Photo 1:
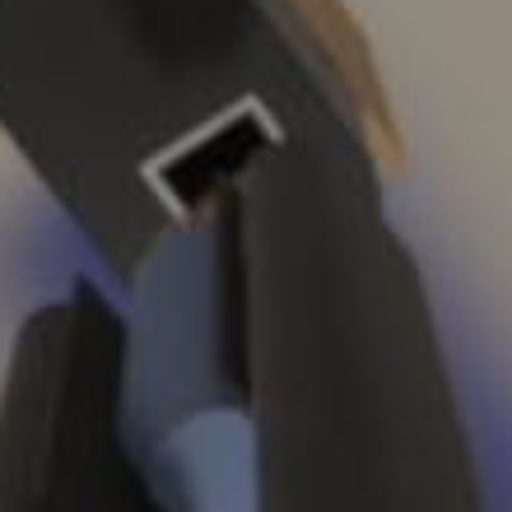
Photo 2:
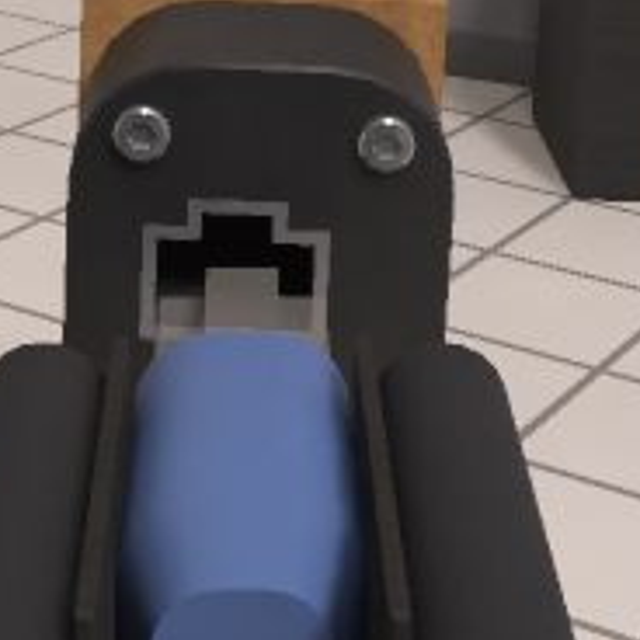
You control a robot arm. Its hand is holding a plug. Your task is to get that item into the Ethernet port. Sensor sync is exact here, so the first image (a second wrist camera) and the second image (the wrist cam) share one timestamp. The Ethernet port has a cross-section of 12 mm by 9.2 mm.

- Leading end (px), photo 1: [222, 224]
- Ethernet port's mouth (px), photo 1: [221, 165]
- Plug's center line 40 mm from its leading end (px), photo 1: [224, 455]
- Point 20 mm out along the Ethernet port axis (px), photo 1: [222, 248]
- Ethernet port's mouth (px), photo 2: [234, 285]
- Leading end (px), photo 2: [242, 340]
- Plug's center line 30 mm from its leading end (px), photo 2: [242, 552]
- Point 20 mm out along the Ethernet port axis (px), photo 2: [233, 397]
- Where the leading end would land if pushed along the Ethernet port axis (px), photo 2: [242, 275]
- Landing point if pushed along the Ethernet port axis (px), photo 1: [221, 174]
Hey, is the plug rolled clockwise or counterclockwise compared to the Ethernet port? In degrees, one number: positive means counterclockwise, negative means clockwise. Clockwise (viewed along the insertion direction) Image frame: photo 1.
3
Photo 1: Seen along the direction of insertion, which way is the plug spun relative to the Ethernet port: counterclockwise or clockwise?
It's spun counterclockwise.
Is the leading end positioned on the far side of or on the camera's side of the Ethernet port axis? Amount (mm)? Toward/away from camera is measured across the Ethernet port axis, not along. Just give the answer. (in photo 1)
Far side, 1.0 mm
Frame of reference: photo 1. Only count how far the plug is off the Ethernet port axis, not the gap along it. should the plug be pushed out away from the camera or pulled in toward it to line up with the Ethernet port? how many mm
pulled in toward the camera, 1.0 mm
